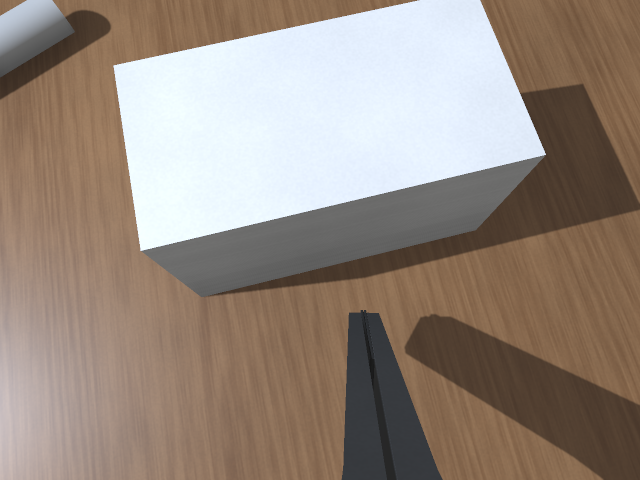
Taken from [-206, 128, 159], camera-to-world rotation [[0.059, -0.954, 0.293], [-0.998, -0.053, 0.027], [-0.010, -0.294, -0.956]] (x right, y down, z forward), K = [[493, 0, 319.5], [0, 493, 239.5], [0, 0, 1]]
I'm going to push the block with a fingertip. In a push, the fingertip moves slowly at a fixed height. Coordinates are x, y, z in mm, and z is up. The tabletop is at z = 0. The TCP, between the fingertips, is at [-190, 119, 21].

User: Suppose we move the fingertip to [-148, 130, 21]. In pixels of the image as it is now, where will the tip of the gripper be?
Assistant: [330, 191]

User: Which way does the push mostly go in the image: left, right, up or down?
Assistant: up

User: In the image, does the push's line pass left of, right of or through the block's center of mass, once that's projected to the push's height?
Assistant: Through it

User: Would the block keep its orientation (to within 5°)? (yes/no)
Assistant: yes

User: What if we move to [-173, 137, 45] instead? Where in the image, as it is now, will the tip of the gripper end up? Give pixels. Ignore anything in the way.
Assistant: [294, 245]

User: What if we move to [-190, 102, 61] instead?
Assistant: [459, 312]
